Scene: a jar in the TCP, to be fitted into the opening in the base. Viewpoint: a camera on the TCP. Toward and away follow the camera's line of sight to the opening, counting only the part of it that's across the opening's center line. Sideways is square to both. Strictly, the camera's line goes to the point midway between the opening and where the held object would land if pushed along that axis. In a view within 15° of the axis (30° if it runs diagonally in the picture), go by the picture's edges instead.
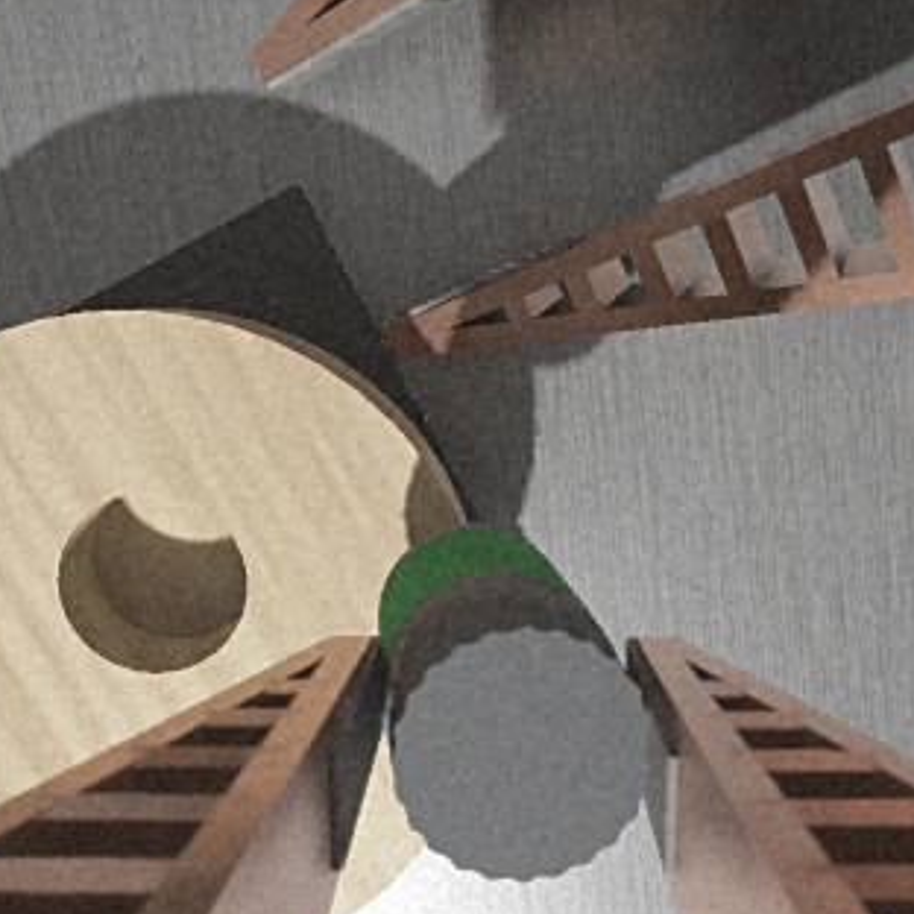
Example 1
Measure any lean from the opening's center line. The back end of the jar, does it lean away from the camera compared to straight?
No
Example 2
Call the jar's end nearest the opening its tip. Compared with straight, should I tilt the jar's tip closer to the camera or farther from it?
Closer to the camera.
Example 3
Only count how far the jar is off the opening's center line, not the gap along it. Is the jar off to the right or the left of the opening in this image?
The right
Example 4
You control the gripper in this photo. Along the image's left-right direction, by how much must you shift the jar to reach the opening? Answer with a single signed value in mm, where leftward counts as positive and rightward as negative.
+40.2 mm
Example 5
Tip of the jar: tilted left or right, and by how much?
Left by 2°
